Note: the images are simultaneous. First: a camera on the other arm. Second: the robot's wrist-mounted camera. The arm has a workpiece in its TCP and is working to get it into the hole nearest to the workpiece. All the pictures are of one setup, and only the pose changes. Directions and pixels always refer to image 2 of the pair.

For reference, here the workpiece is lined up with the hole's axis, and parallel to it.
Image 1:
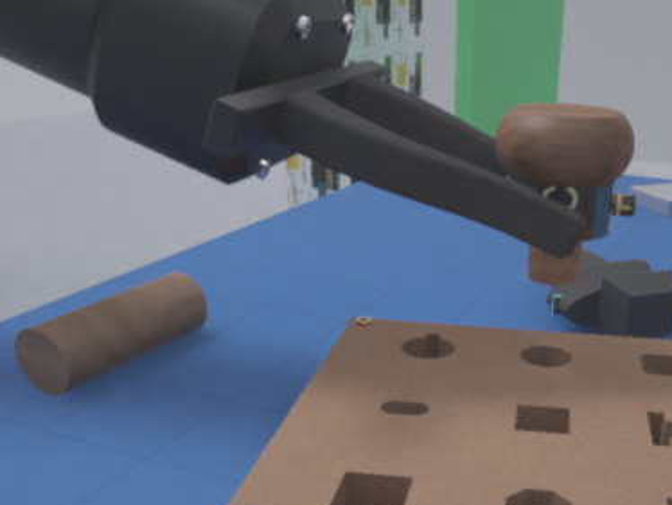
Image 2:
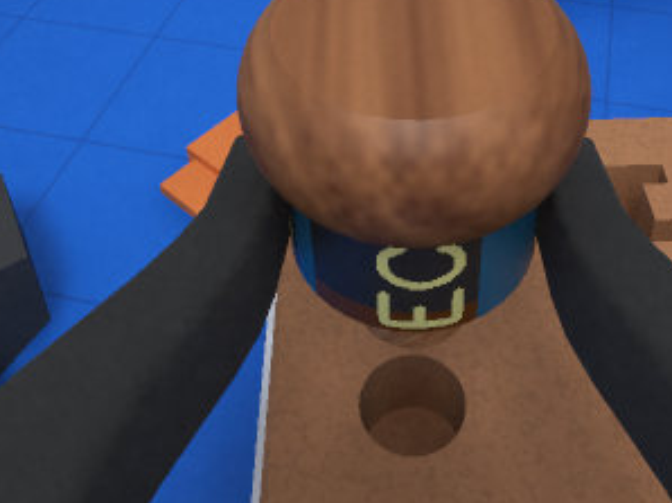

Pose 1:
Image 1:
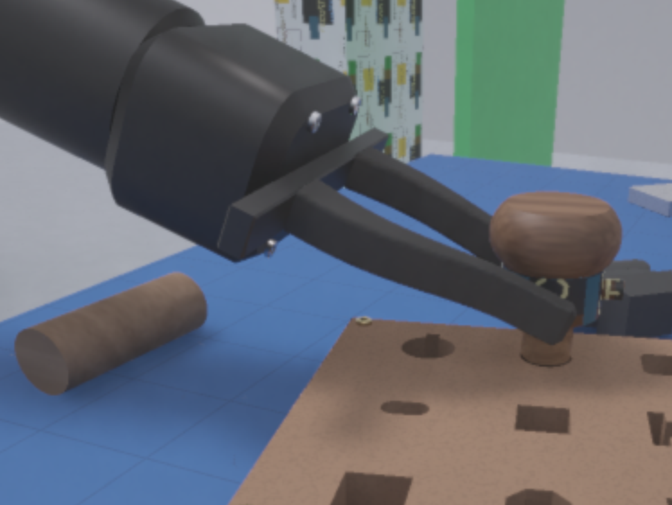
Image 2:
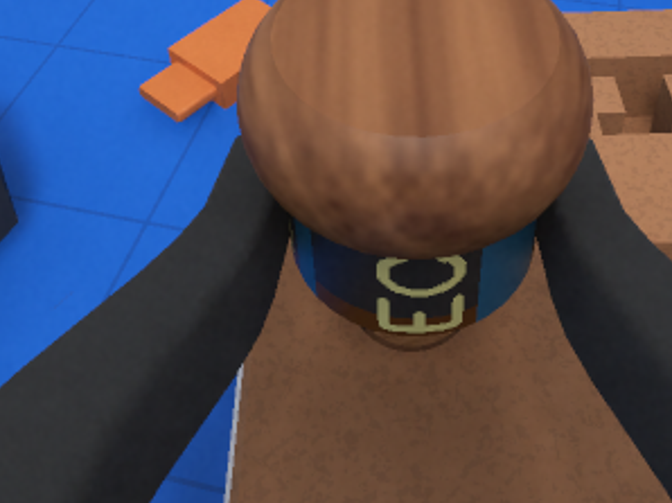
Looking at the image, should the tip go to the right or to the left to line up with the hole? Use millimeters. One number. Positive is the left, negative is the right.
0

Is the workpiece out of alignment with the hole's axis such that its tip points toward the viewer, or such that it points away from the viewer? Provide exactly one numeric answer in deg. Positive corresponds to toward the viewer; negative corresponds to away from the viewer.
0
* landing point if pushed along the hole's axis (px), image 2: x=411, y=297

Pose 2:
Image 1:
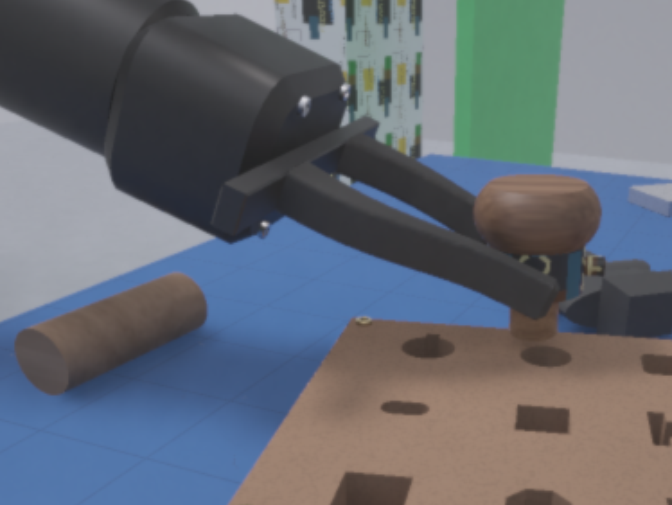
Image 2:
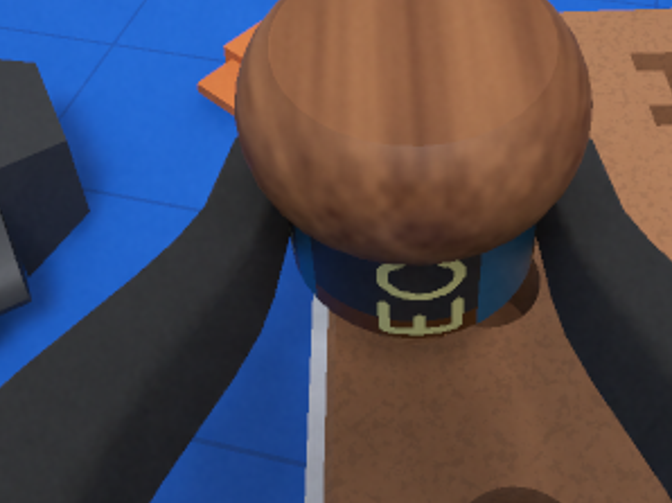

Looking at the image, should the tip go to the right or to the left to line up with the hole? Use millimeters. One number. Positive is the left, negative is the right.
-9

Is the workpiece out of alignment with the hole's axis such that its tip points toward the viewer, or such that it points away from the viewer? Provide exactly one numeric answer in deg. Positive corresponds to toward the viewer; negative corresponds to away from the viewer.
-2
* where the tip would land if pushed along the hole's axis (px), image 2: x=413, y=308

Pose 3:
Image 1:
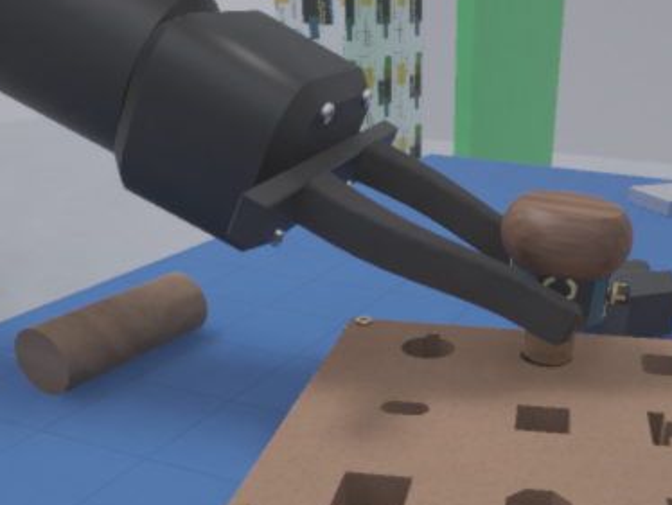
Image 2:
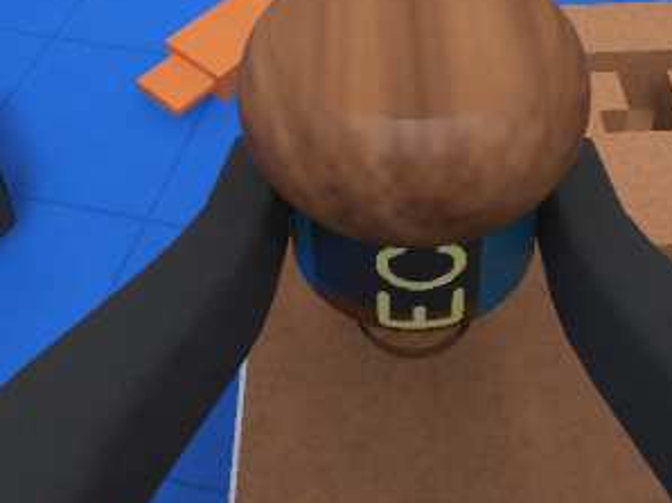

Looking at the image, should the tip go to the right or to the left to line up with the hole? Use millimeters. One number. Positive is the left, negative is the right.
0

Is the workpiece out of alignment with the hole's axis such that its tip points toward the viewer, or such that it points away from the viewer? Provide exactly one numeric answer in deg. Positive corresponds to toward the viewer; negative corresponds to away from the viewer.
4
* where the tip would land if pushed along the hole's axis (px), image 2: x=412, y=301

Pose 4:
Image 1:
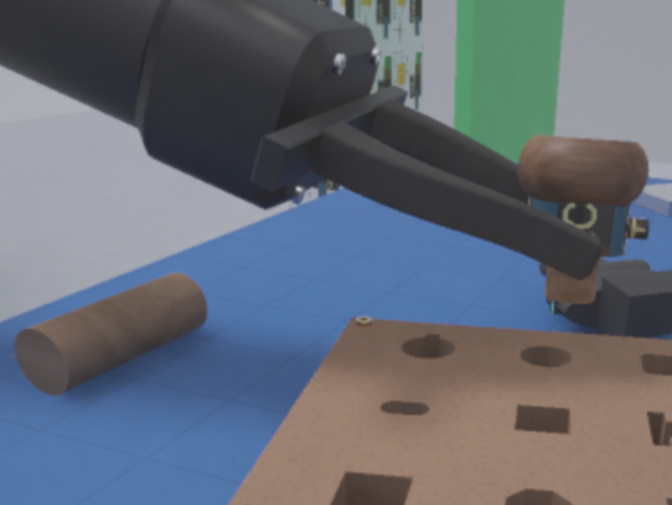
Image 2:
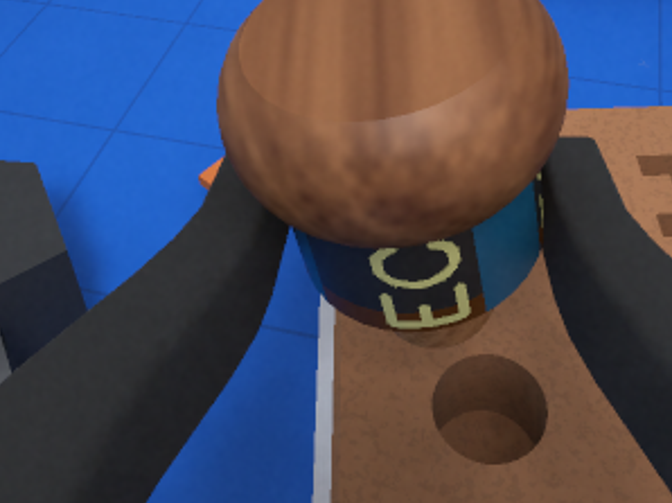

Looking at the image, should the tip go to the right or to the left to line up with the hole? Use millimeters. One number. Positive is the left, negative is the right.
-7
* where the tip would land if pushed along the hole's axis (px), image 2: x=436, y=370

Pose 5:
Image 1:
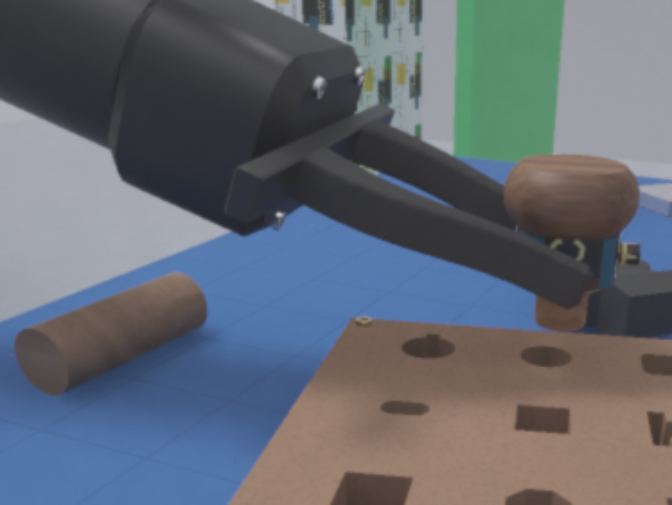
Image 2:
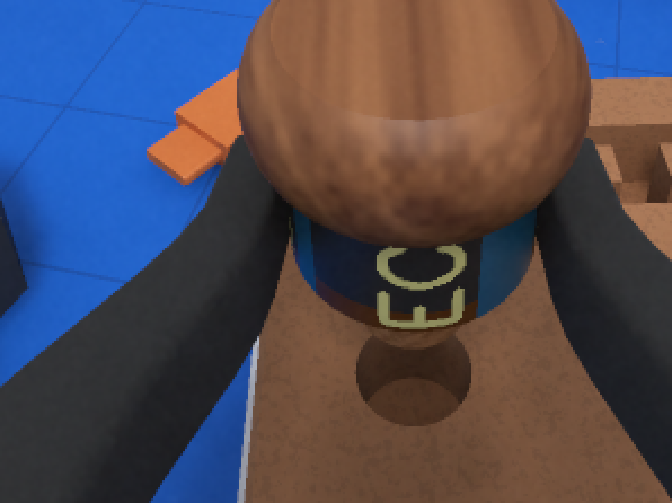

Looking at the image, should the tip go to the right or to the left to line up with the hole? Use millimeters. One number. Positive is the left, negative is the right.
0

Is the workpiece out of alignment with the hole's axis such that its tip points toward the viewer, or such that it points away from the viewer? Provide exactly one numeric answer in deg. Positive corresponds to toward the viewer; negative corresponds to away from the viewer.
0
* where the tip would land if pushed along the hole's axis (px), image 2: x=412, y=349
